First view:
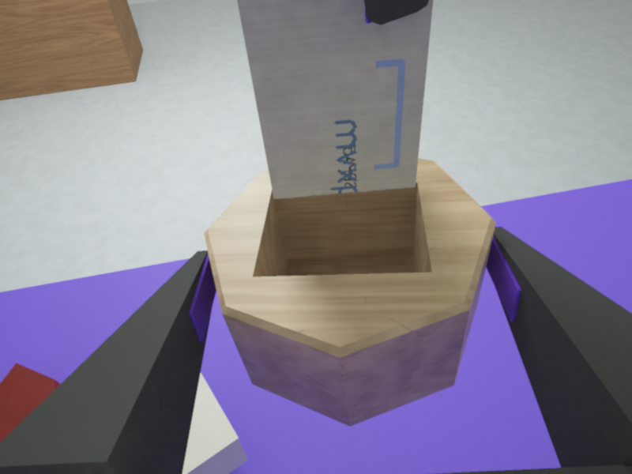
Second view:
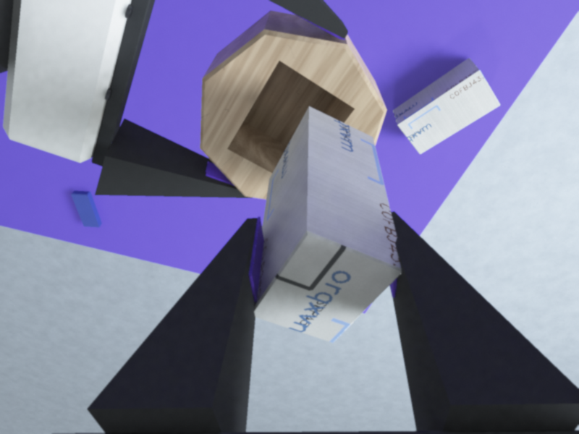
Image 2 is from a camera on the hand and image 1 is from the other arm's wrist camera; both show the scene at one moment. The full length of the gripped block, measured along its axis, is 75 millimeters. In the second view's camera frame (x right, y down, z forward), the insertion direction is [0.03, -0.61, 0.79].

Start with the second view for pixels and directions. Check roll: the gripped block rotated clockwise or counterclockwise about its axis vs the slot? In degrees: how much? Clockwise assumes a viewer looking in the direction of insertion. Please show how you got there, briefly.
Across its leading end, its midline runs from [289, 144] to [347, 171]
Matched to the slot, that would run from [290, 142] to [345, 173]
So it's rolled about 6° counterclockwise
=> 6 deg counterclockwise

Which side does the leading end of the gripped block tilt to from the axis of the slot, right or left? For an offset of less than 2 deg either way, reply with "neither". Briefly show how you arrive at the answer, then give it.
Leading end at [318, 158]
50 mm back along its center line: [320, 236]
If it were straight, that would be at [323, 233]
The difference has a component of 2.7 px left
At about 3.05 px/mm, that's 2.7 / 3.05 = 0.9 mm
Its rear end leans asin(0.9 / 50) = 1° that way, so its leading end points right
=> neither

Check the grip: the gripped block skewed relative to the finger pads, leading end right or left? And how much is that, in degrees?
1 deg right

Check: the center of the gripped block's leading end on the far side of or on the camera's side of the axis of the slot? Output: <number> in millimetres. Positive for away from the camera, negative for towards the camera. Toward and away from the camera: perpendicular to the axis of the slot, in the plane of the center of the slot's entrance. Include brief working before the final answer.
The second view: leading end at [318, 158], slot at [288, 129]
The first view: leading end at [340, 163], slot at [341, 225]
Let g be the gap along the axis, d the offset away from the second view's camera, and s the offset to the right in the second view
s ≈ 13.0 mm
In the second view it looks 11.0 mm out along the axis: 0.43 g + 0.9 d - 0.08 s = 11.0
In the first view it looks 18.1 mm out along the axis: 0.74 g + 0.31 d + 0.6 s = 18.1
Solving: g = 10.4 mm, d = 8.4 mm
=> 8.4

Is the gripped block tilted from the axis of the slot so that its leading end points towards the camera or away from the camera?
towards

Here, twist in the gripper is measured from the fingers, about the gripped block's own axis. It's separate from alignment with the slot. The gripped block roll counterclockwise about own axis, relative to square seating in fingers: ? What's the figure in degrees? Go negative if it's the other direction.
-31

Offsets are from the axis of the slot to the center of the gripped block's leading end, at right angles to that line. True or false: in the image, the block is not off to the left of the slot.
True

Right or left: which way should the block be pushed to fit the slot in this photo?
It should be pushed to the left.
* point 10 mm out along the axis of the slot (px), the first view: [339, 198]
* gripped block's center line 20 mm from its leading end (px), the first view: [337, 100]
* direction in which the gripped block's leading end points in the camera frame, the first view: [0.08, 0.72, 0.69]
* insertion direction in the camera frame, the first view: [0.11, 0.72, 0.69]
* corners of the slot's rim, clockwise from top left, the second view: [279, 60], [354, 108], [296, 186], [227, 148]
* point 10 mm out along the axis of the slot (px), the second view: [287, 140]
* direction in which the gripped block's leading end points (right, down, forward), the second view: [0.05, -0.63, 0.77]
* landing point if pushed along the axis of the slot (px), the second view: [318, 146]
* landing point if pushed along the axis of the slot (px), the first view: [342, 192]

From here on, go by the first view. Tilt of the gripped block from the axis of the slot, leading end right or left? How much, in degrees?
2 deg left
